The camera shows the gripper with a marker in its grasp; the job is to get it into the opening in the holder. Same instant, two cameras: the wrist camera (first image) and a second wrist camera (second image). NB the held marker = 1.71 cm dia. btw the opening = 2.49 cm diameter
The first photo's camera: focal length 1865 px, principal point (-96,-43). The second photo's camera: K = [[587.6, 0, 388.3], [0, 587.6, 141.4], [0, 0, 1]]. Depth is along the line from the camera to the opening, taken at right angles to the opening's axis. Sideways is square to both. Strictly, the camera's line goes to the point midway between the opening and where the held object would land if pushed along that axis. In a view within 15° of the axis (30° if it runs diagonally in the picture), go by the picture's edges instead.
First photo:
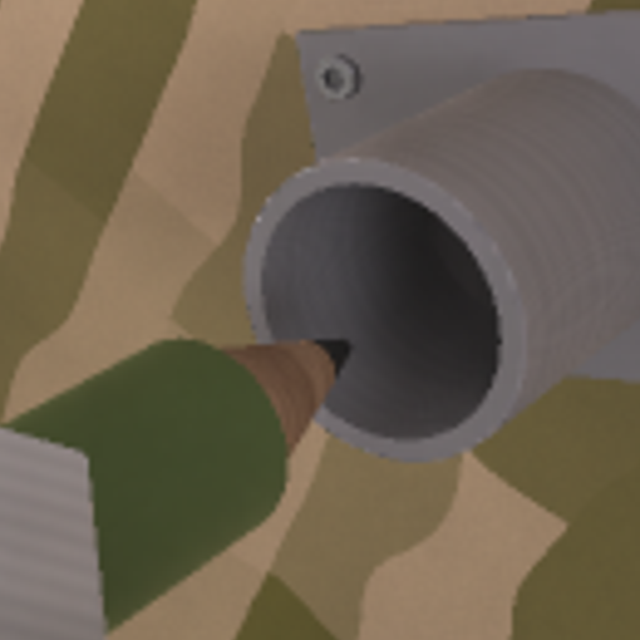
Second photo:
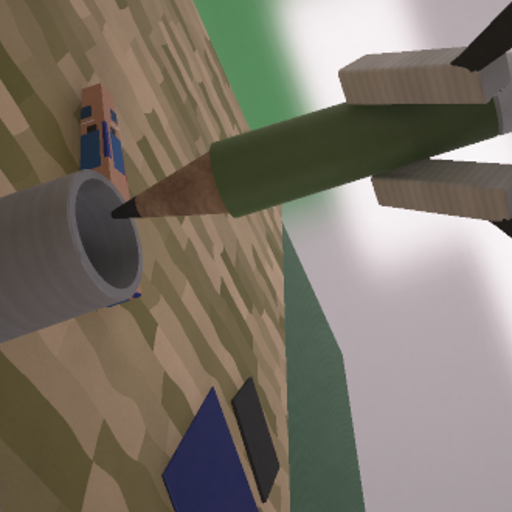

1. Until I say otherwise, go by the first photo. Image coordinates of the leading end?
(343,347)

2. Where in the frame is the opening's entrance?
(375,312)

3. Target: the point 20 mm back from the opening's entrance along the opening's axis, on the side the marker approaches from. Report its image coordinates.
(261,382)

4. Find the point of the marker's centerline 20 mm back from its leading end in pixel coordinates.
(230,417)

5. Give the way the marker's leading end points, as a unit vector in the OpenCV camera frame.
[0.66, -0.15, 0.74]

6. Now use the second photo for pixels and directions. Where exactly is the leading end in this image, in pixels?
(112,215)

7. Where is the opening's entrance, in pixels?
(109,233)

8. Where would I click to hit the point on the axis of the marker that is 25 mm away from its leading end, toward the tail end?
(225,180)

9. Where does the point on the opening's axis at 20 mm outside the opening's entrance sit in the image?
(197,202)

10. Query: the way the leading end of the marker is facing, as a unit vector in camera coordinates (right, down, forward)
[-0.95, 0.30, -0.04]

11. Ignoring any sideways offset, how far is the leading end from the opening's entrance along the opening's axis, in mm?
2.6 mm

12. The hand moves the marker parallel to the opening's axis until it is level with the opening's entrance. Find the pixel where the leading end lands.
(101,218)

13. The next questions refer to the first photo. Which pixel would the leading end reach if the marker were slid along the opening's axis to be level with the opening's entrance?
(356,338)

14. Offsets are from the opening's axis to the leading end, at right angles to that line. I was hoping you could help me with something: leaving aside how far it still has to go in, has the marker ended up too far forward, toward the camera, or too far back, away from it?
back

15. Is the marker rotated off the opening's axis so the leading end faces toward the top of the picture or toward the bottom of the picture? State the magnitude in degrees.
0°

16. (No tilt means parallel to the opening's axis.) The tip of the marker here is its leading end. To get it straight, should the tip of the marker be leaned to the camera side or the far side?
Lean it 2° to the camera side.

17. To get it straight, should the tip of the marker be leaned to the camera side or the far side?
Lean it 2° to the camera side.

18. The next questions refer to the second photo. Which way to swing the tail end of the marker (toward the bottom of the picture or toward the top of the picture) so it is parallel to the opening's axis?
up

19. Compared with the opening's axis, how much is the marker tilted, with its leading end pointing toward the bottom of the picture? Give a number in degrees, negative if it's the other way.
-2
